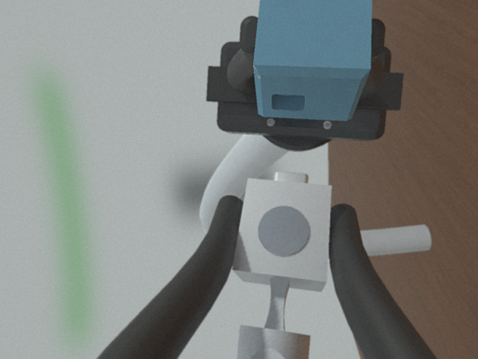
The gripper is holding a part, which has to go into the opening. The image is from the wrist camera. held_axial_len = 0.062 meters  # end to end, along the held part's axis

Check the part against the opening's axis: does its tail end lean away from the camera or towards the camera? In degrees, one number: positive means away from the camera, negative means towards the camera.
-3
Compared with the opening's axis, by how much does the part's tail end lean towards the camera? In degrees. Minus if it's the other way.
3
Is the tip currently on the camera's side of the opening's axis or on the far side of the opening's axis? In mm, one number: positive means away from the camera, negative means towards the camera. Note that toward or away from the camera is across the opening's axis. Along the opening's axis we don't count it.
-3
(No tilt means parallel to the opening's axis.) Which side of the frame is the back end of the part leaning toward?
Left
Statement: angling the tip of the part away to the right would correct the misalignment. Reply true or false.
false
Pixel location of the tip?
[291, 178]
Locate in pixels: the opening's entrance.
[288, 103]
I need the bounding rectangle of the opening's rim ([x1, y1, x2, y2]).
[271, 94, 305, 111]
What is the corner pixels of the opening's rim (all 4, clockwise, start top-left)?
[271, 94], [305, 95], [303, 111], [272, 109]
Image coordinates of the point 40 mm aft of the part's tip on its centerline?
[276, 315]
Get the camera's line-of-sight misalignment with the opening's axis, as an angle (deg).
62°
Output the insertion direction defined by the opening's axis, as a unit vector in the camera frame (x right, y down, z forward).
[0.10, -0.96, 0.27]
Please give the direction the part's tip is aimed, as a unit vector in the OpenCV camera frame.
[0.14, -0.94, 0.31]
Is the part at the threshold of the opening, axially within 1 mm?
No
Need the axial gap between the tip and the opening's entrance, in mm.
27 mm
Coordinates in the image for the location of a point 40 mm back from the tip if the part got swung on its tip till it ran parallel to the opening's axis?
[281, 316]
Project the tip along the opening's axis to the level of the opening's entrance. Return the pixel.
[297, 98]
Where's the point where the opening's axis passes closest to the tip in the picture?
[282, 180]
